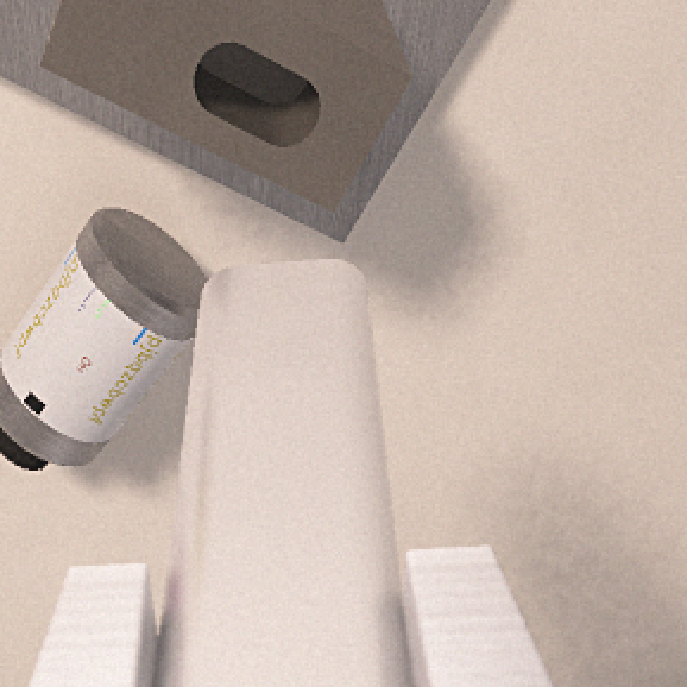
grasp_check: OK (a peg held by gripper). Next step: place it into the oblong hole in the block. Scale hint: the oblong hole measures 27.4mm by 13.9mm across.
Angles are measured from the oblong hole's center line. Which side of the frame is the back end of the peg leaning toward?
Left

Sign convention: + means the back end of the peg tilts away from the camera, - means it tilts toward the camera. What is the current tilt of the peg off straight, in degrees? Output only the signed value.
-2.3

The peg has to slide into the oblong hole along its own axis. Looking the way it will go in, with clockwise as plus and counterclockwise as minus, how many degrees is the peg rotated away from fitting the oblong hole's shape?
-31.2°

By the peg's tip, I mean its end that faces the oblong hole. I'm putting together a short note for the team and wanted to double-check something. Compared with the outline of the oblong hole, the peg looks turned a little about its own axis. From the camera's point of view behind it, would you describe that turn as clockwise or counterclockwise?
Counterclockwise
